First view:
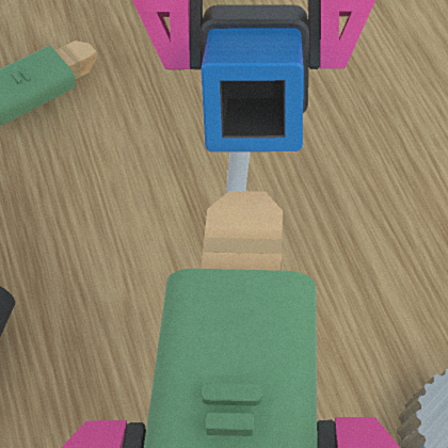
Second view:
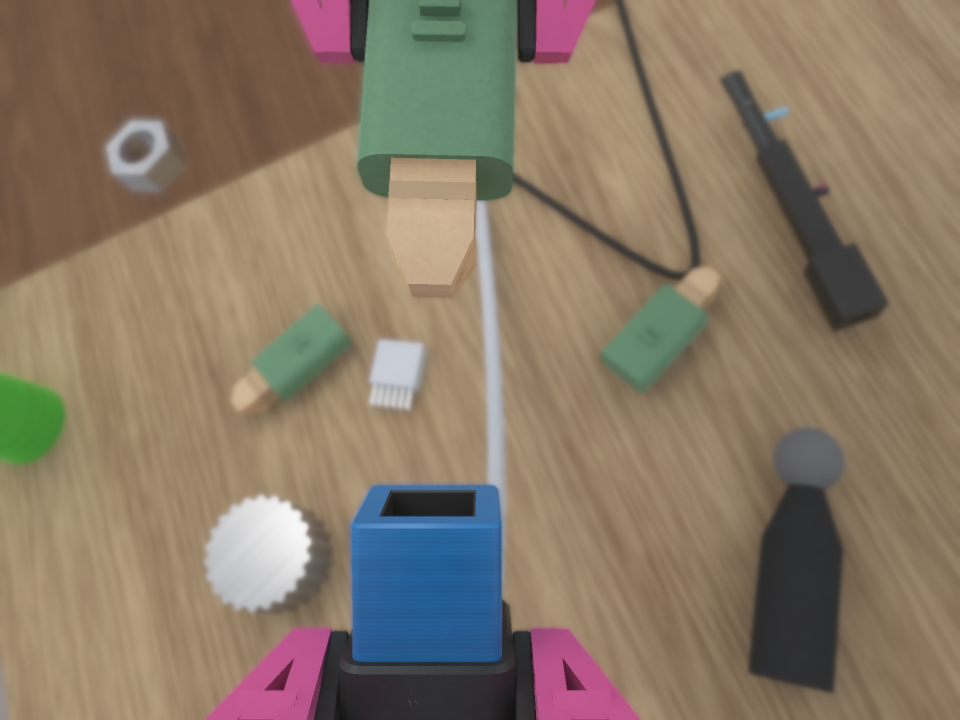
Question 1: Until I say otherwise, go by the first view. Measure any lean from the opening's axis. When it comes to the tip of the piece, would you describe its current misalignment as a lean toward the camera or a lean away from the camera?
Toward
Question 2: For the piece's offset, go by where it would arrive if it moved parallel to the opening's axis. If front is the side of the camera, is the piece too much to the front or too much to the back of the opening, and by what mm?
Too much to the back, 2 mm.
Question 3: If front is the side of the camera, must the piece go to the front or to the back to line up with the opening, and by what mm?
To the front, 2 mm.
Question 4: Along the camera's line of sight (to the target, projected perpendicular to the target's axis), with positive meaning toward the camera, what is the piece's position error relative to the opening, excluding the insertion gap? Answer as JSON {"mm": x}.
{"mm": -2}
